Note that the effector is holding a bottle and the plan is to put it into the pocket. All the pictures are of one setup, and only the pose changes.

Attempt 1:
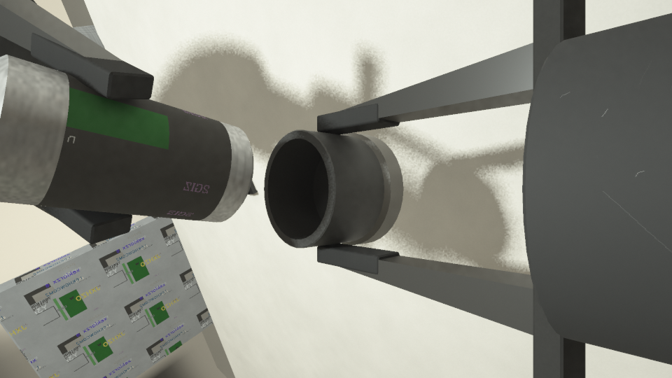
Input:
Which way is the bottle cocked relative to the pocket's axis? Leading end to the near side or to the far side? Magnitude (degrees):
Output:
5 degrees to the far side

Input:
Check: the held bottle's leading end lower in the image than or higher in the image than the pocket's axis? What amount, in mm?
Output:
5 mm higher

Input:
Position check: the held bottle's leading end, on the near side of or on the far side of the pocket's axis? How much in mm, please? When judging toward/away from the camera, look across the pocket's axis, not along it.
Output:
9 mm to the far side

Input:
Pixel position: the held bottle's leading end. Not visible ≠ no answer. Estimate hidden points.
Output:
(228, 174)

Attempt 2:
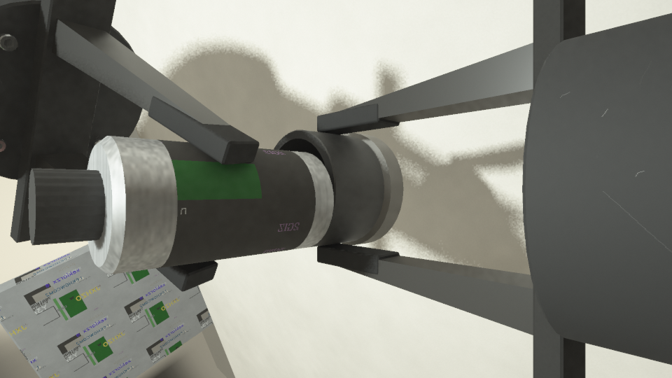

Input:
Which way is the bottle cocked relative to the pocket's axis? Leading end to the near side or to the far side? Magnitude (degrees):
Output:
0 degrees

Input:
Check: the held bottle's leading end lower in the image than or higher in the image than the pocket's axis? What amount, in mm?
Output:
4 mm lower

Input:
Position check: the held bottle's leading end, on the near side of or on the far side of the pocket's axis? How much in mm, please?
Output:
7 mm to the near side

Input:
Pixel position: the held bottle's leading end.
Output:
(305, 199)
